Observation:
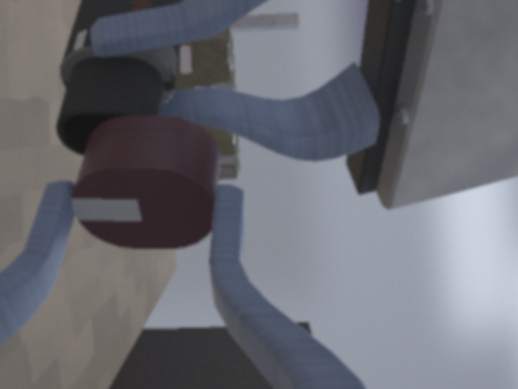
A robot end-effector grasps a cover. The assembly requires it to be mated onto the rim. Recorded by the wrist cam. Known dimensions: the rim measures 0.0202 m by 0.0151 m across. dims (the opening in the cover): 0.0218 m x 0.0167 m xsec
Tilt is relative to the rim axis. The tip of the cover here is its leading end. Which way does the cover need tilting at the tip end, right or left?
Left

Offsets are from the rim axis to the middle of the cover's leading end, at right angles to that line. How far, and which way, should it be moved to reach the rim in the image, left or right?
10.3 mm left

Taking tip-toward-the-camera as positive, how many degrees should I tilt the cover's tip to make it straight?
11 degrees

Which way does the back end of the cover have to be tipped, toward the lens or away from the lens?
Away from the lens

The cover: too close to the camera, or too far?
Too far

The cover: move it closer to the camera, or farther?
Closer
